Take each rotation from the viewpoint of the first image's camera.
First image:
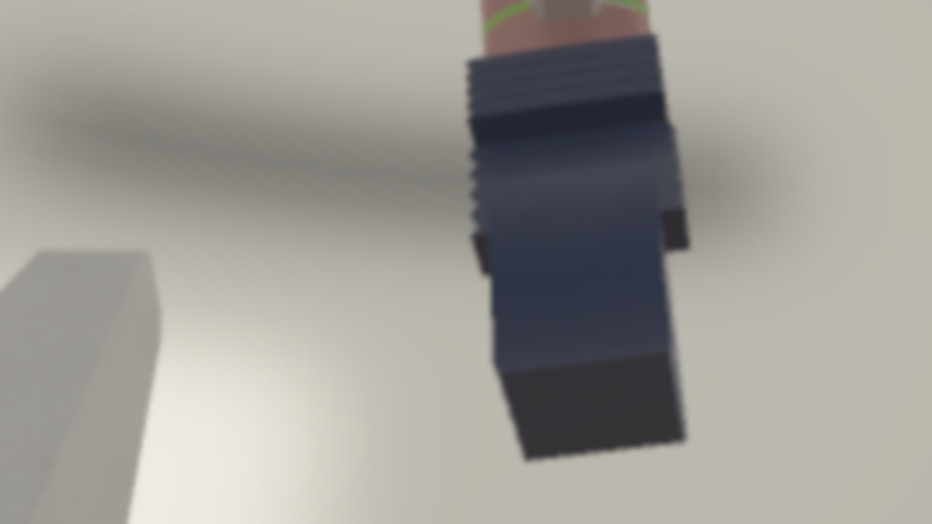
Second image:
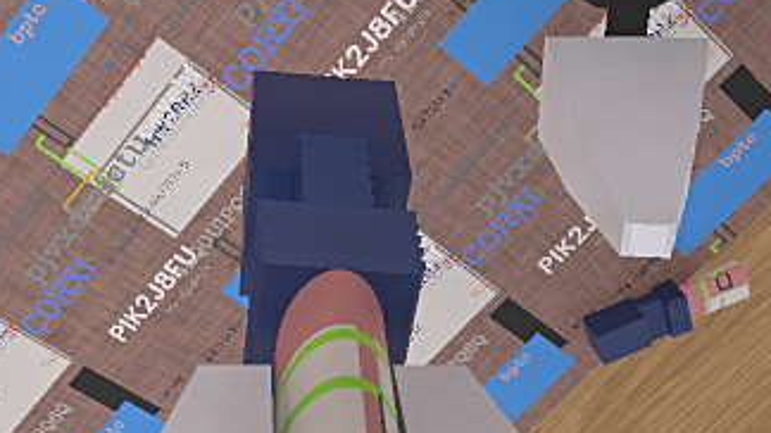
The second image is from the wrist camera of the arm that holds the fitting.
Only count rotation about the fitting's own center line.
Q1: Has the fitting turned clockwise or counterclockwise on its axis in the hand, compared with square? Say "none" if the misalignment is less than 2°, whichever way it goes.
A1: counterclockwise
